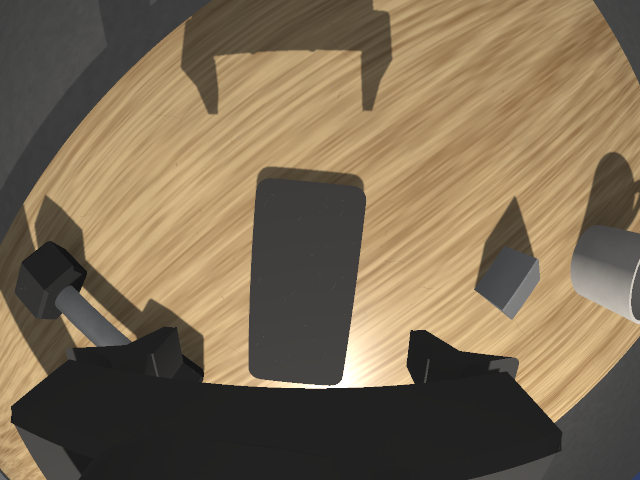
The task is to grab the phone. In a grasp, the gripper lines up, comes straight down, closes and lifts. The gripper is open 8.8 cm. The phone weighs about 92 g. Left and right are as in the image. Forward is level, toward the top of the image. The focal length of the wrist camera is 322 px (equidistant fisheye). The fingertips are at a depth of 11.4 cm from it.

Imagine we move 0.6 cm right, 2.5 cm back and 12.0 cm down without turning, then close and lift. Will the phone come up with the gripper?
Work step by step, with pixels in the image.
Open fingertips: (253, 299) and (370, 299)
Their height above the table: 0.5 cm
Way in: a finger hits the phone at (251, 292).
Answer: No.
